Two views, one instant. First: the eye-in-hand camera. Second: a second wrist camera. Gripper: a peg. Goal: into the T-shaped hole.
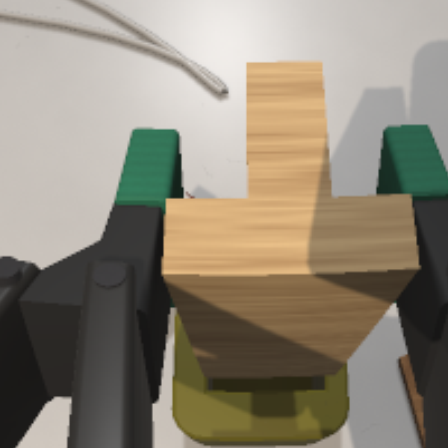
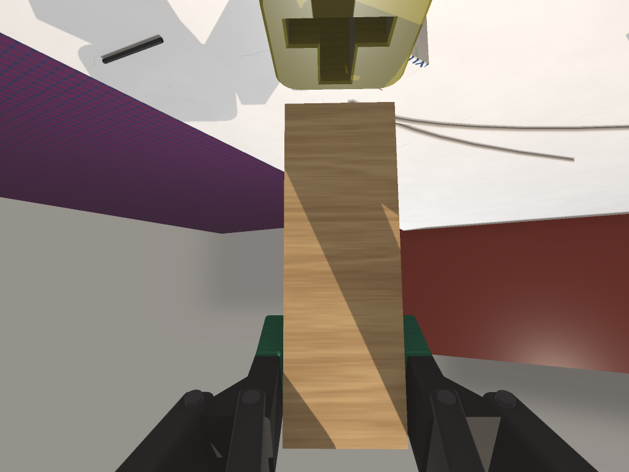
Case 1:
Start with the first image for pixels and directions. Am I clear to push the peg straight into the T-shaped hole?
Yes. It's lined up and straight, so guide it straight in.
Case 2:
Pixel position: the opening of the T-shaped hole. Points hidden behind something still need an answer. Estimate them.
(265, 336)
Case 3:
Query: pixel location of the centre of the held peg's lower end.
(269, 316)
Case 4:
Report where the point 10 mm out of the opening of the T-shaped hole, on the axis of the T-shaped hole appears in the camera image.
(266, 330)
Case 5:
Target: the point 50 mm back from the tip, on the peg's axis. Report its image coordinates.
(275, 269)
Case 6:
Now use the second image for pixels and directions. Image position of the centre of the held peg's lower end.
(337, 127)
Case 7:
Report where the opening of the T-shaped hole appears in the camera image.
(337, 55)
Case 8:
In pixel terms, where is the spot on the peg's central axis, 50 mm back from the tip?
(339, 253)
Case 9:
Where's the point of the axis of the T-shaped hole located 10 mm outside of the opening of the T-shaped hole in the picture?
(337, 78)
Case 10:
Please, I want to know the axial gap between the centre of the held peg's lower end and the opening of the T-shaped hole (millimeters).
31 mm
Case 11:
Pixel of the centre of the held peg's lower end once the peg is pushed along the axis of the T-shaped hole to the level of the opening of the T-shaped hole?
(336, 55)
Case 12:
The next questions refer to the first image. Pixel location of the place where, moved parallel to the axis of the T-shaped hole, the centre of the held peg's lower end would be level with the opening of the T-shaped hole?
(266, 336)
